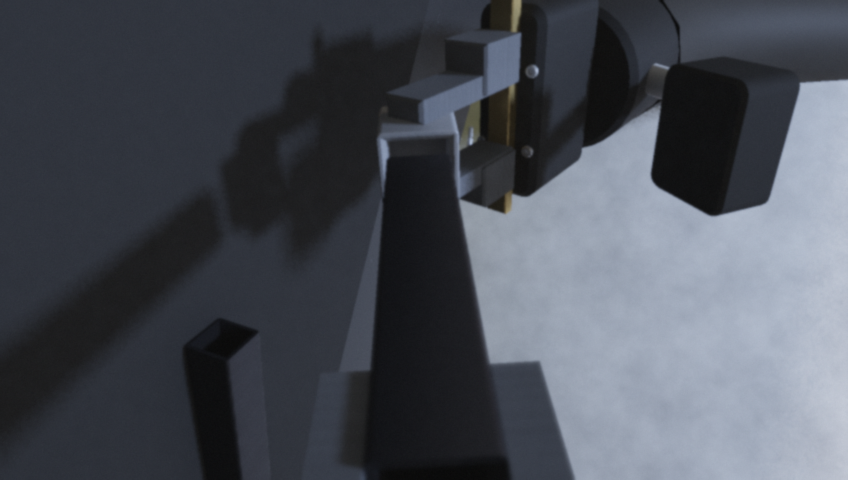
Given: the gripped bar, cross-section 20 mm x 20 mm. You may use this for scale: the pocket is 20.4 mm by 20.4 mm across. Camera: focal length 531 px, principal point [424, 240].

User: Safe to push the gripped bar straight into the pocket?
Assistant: Yes. It's lined up and straight, so guide it straight in.
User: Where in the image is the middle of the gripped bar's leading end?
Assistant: [420, 185]
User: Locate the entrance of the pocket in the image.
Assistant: [419, 170]
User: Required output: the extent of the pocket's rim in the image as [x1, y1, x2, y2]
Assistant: [385, 139, 450, 199]
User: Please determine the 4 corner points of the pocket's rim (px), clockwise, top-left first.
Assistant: [385, 142], [449, 139], [450, 196], [390, 199]
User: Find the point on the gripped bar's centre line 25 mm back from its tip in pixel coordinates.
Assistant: [422, 224]
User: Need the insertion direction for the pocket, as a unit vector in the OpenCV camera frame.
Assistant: [-0.03, -0.52, 0.85]
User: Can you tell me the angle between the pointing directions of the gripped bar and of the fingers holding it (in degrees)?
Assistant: 0
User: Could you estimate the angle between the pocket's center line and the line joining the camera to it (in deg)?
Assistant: 24
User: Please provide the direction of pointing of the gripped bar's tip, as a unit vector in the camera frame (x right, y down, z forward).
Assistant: [-0.03, -0.52, 0.85]
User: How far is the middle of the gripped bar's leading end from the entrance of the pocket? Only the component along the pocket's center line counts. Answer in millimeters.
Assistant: 11.3 mm
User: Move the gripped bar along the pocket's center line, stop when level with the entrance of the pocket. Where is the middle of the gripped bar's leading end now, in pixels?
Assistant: [419, 170]
